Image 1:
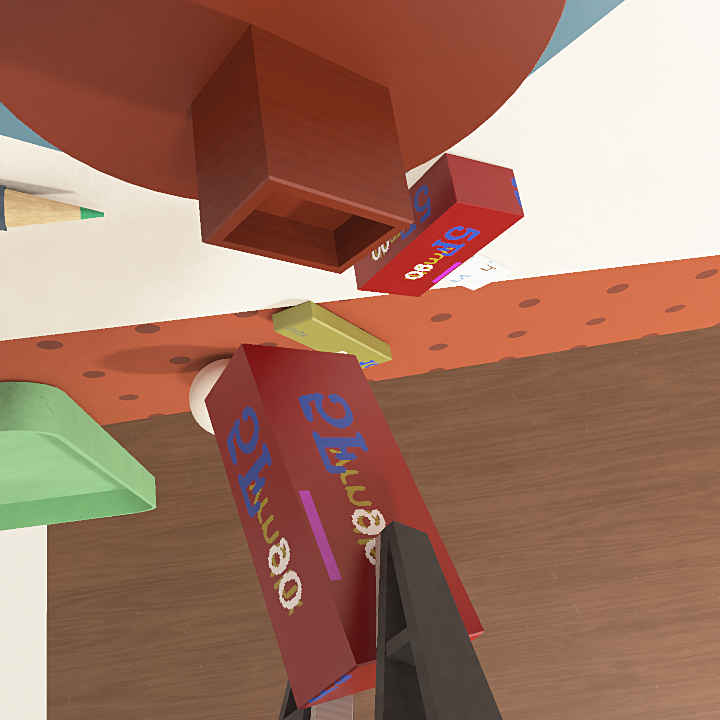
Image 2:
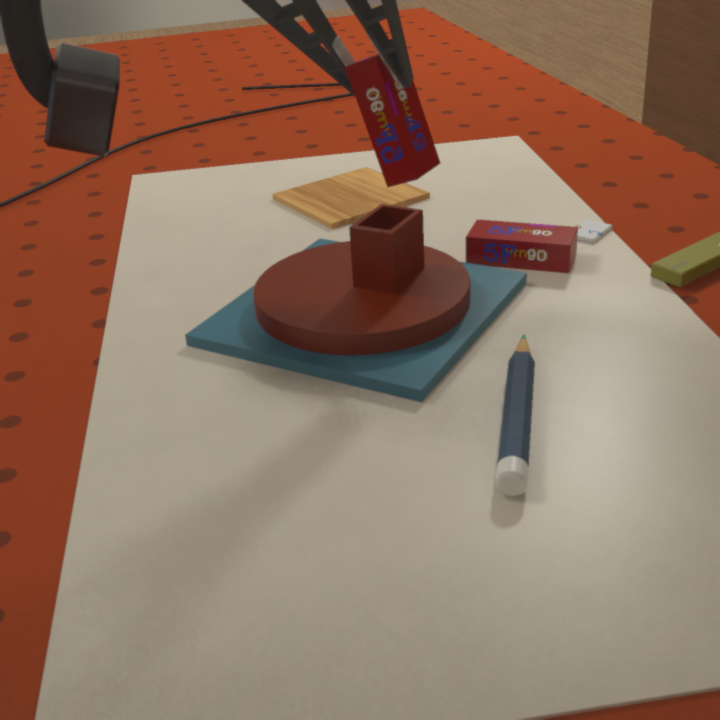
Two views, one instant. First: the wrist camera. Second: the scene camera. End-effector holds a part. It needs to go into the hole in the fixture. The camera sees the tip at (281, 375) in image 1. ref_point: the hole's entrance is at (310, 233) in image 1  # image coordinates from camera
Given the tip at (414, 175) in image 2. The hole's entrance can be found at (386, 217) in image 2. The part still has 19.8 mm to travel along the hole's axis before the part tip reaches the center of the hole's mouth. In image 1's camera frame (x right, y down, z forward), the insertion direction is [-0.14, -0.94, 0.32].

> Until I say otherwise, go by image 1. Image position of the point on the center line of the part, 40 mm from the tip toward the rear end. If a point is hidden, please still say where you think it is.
(369, 604)
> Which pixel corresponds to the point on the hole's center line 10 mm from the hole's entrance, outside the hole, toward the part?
(317, 289)
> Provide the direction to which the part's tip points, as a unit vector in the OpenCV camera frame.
[-0.36, -0.77, 0.53]
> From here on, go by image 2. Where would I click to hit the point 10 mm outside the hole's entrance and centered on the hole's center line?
(385, 195)
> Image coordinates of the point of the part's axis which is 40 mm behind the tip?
(381, 78)
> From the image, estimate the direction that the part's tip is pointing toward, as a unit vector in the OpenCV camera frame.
[0.34, 0.89, 0.30]
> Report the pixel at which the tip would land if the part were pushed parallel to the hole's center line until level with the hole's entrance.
(415, 221)
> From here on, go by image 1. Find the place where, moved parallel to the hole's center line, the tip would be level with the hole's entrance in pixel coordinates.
(269, 269)
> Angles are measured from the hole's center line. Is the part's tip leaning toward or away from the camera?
It's leaning away from the camera.
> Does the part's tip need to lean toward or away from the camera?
It needs to lean toward the camera.
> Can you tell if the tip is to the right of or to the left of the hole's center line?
left
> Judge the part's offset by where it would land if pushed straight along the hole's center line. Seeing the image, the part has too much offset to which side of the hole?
The left
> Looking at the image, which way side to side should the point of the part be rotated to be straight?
Right
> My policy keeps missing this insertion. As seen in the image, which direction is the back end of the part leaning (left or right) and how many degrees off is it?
Right, 12.6 degrees
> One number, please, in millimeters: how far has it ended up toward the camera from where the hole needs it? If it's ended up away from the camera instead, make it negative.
-11.0 mm
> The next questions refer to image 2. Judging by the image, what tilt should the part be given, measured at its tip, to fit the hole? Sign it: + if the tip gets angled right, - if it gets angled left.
-16.9°
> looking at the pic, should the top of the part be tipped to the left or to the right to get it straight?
right
